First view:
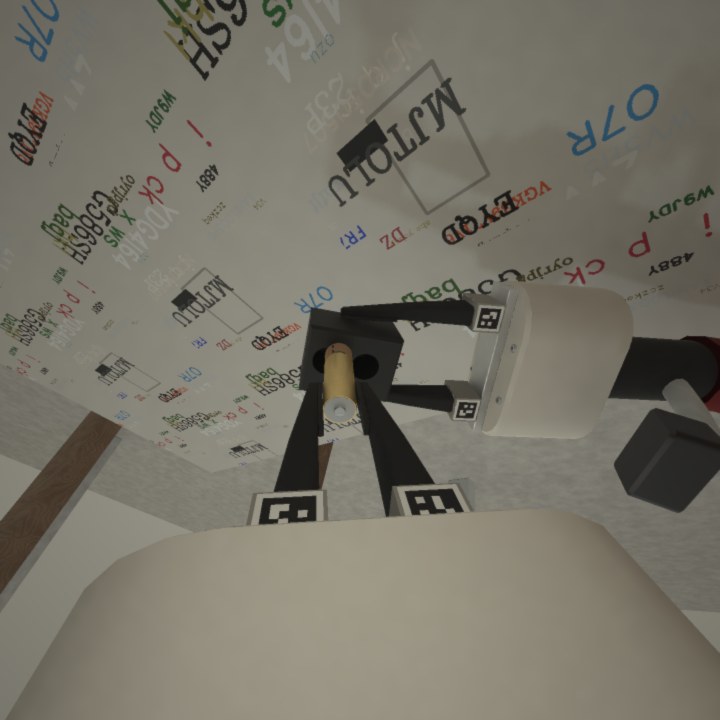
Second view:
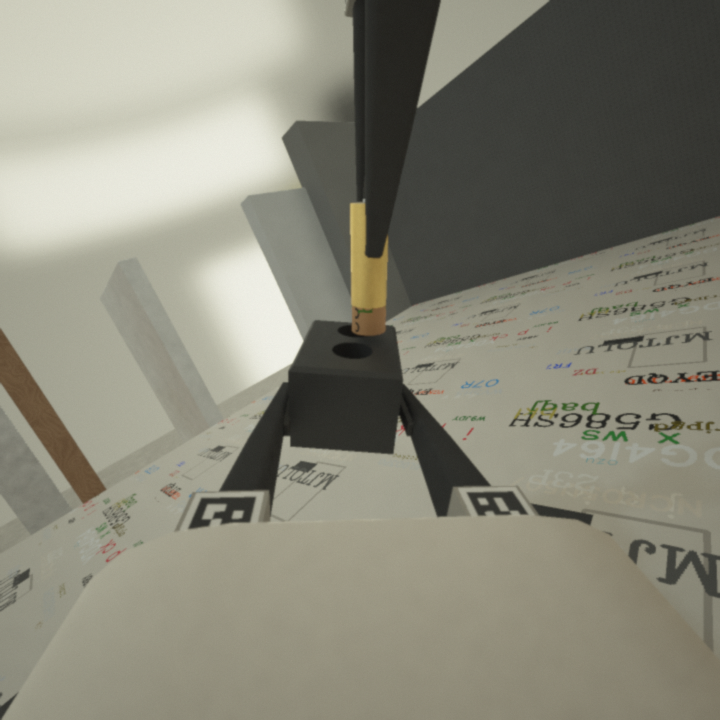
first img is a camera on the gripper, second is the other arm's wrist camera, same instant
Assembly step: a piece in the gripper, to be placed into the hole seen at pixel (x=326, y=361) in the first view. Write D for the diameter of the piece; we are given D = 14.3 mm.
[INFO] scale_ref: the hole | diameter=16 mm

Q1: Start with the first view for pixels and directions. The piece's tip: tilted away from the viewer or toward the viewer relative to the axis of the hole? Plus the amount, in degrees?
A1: 3 degrees toward
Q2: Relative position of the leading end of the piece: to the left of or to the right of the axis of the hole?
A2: right
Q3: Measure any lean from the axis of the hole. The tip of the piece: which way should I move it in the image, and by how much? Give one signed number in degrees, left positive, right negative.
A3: 3°
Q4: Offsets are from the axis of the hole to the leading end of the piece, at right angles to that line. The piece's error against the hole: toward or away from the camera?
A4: Toward
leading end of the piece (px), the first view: (338, 354)
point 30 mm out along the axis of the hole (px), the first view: (328, 387)
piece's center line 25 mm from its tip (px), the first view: (339, 378)
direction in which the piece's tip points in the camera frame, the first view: [-0.06, -0.47, 0.88]
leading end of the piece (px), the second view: (368, 330)
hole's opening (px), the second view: (355, 330)
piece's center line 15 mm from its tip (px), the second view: (368, 296)
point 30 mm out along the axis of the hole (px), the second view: (359, 262)
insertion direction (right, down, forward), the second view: [-0.06, 0.90, 0.43]
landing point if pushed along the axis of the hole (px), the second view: (368, 336)
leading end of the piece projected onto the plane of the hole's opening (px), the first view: (338, 353)
